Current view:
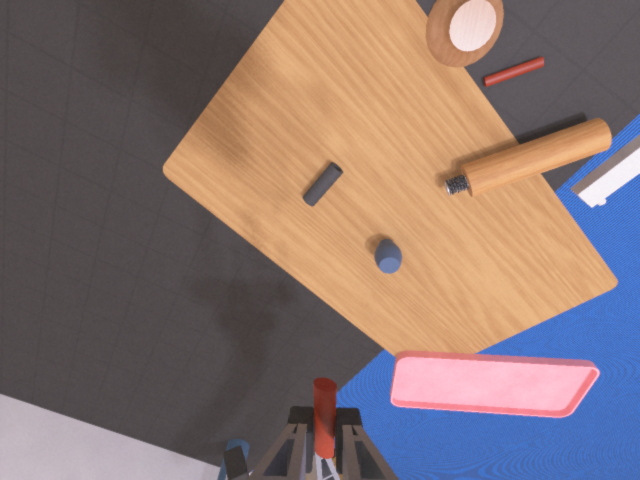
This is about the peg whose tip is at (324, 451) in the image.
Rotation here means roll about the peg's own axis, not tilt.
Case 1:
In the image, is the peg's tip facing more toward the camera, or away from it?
away
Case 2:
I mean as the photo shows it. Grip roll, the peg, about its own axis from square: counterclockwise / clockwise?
clockwise
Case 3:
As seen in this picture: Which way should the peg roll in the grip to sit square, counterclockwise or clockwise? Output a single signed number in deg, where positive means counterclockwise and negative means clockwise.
17.2
